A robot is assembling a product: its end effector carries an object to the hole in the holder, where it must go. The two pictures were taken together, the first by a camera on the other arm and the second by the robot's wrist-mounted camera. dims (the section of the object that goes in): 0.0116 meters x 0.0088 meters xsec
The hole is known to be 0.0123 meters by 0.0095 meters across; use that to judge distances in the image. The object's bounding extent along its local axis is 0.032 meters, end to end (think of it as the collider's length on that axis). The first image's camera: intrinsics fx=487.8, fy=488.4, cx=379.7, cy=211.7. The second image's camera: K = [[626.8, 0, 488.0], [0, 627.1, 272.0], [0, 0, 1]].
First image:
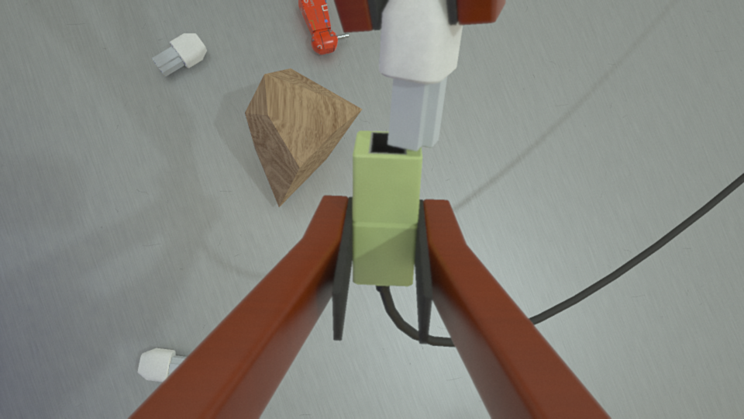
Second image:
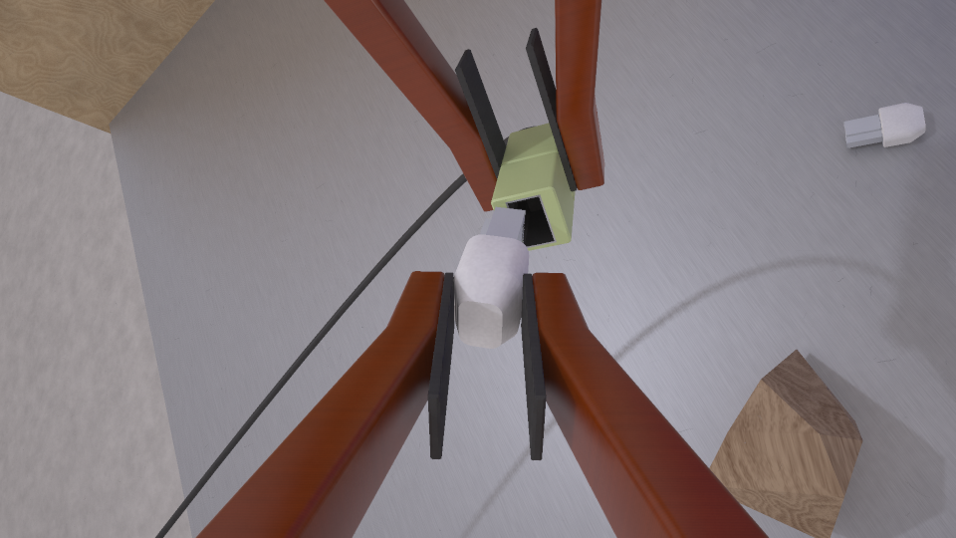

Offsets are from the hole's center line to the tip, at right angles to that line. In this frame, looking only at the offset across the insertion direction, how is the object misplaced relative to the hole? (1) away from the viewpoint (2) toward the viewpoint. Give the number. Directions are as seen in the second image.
1

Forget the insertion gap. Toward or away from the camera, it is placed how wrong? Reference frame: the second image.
Too far away from the camera

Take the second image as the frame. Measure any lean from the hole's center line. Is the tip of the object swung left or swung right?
It's swung right.

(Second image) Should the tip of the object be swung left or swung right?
It should be swung left.

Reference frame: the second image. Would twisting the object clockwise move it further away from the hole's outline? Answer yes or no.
Yes

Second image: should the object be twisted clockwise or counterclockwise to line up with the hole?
counterclockwise

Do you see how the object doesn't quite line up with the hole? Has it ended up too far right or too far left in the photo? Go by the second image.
It's ended up too far left.
